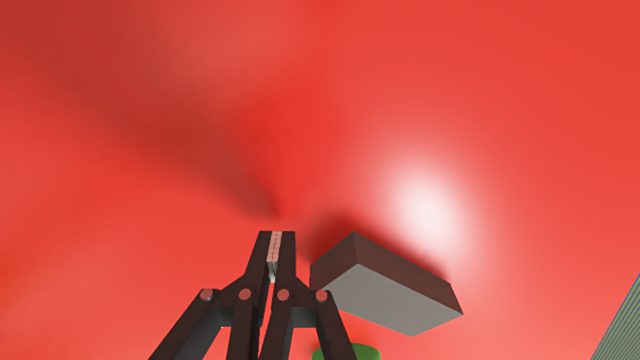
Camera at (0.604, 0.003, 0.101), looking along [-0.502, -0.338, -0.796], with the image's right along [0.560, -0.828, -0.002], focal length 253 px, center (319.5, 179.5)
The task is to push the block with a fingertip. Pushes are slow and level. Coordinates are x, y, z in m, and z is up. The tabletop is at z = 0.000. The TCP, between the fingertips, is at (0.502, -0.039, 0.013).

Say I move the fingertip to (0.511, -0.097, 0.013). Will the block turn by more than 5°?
Yes.

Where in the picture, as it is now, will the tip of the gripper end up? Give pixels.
(372, 269)

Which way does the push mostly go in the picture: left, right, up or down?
right

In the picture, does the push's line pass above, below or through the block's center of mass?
Above it
